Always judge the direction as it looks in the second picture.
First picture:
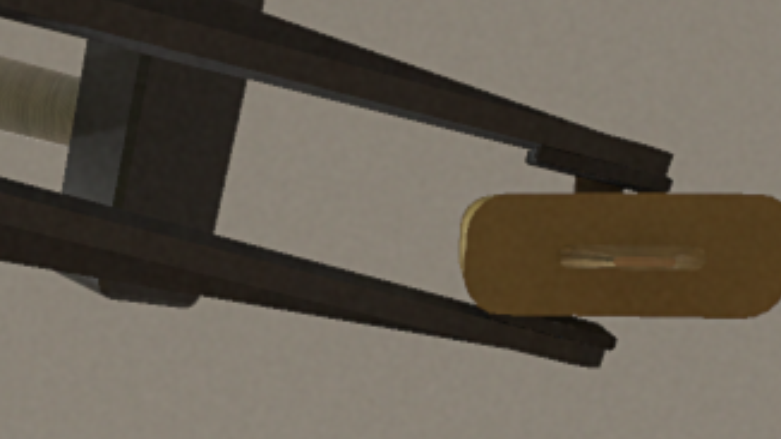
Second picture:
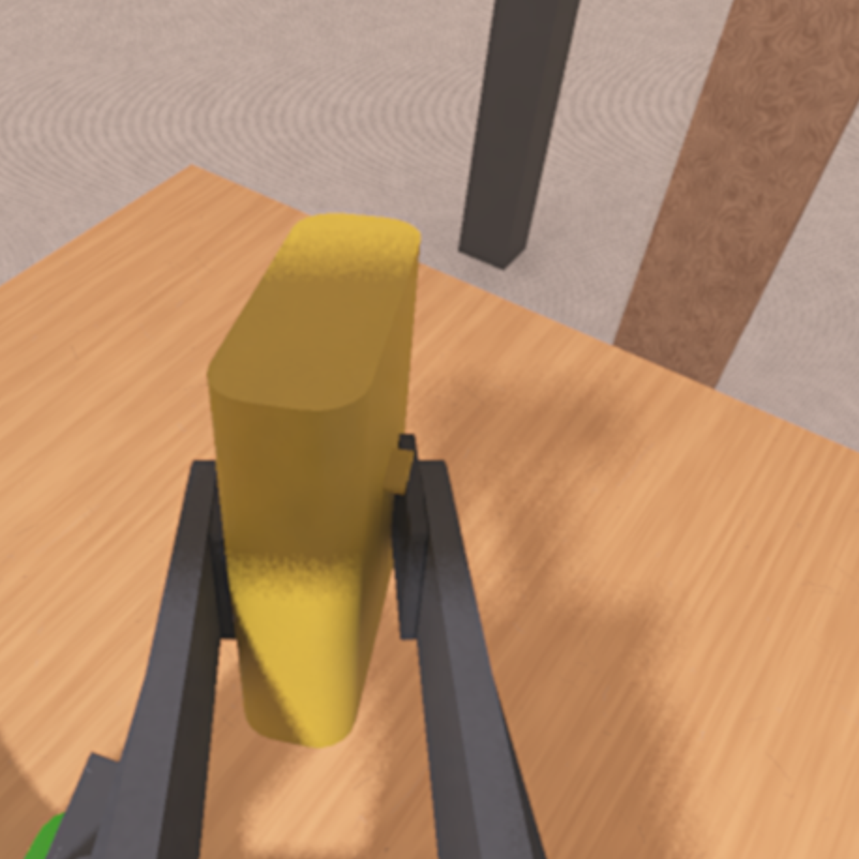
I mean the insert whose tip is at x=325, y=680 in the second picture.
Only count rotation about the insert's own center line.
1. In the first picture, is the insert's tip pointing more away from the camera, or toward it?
Toward

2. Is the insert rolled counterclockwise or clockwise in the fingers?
Clockwise

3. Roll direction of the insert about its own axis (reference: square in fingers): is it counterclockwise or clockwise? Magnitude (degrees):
Clockwise, 14 degrees
